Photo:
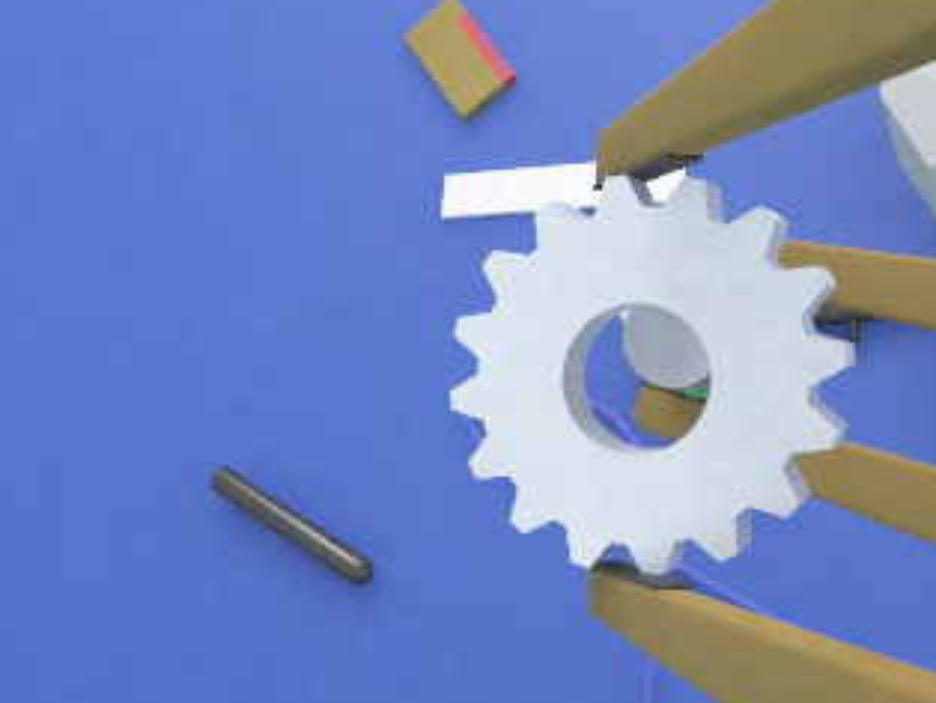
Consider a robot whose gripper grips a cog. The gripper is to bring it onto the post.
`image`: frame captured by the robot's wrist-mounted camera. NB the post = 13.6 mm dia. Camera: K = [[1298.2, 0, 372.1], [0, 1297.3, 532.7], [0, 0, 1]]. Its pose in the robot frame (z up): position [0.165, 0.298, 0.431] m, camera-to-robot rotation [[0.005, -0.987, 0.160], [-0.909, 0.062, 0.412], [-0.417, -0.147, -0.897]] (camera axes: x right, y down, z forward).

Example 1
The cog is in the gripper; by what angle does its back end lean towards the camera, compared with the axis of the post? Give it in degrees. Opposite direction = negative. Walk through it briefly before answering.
Leading end at (653, 376)
10 mm back along its center line: (631, 380)
If it were straight, that would be at (628, 375)
The difference has a component of 3.1 px closer to the camera
At about 8.54 px/mm, that's 3.1 / 8.54 = 0.4 mm
Its back end leans asin(0.4 / 10) = 2° that way, so its leading end points farther from the camera
So: 2

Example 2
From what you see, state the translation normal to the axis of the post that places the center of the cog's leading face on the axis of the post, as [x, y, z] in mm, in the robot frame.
[5.4, 0.3, 1.3]

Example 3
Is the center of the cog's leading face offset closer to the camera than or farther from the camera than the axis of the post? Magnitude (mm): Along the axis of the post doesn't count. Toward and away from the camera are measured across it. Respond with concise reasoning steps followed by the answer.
Leading end at (653, 376), post at (674, 335)
Gap along the axis ≈ 12.3 mm
Pushed straight on, it lands at (680, 377)
Its miss has a component of 12.1 px closer to the camera
Scale that way ≈ 7.66 px/mm
Offset = 12.1 / 7.66 = 1.6 mm
So: 1.6 mm closer

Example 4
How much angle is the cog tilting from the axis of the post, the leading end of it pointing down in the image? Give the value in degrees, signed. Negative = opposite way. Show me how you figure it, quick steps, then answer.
Leading end at (653, 376)
10 mm back along its center line: (631, 380)
If it were straight, that would be at (628, 375)
The difference has a component of 4.8 px down in the image
At about 8.86 px/mm, that's 4.8 / 8.86 = 0.5 mm
Its back end leans asin(0.5 / 10) = 3° that way, so its leading end points up in the image
So: -3
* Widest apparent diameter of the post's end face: 108 px
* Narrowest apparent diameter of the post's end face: 102 px
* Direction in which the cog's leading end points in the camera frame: [0.44, -0.15, 0.88]
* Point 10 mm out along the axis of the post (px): (652, 331)
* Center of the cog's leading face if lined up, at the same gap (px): (646, 330)
